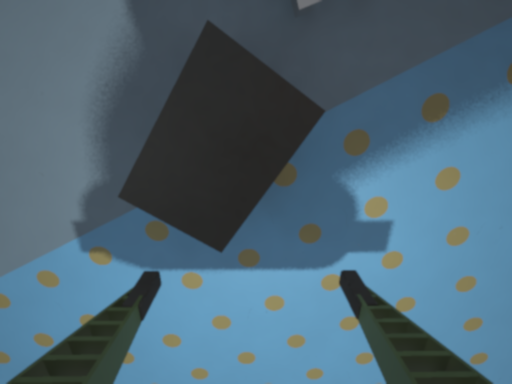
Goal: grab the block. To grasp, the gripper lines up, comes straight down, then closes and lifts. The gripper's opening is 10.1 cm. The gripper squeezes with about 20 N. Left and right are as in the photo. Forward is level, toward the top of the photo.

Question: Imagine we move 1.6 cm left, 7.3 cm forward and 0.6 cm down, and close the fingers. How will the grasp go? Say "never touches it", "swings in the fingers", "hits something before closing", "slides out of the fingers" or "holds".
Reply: holds
